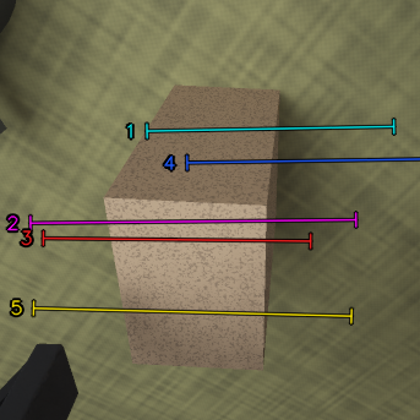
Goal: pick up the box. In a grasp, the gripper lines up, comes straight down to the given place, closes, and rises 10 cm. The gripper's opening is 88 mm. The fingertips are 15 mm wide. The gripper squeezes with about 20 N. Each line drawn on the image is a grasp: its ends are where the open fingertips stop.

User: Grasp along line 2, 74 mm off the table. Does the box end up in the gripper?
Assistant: Yes
